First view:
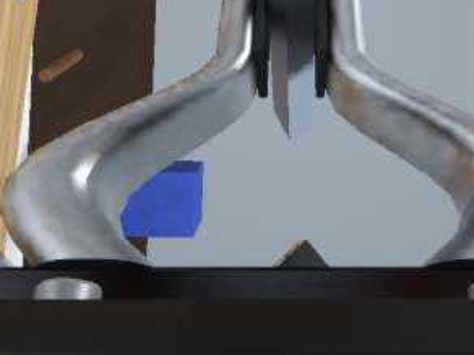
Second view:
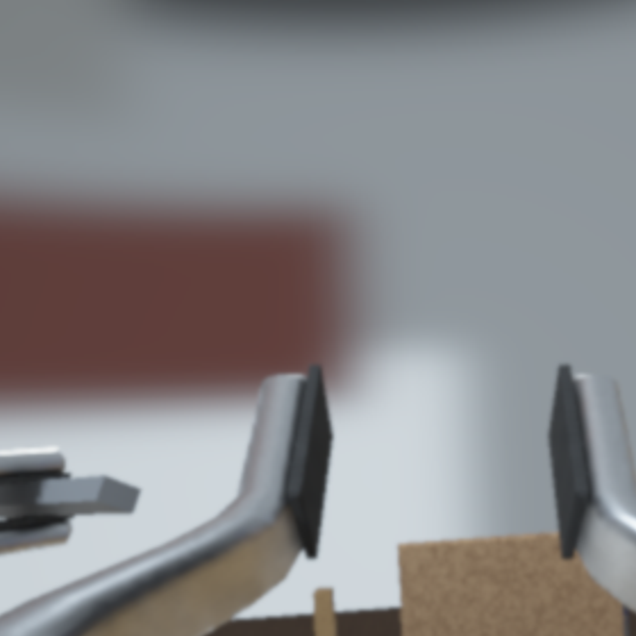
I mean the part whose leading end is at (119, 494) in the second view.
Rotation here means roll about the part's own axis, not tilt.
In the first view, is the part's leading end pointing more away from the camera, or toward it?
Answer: away
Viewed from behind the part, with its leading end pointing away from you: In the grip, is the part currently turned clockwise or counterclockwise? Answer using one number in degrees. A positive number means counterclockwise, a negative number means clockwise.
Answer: 25
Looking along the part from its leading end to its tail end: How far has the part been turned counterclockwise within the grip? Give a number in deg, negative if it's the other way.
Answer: -25
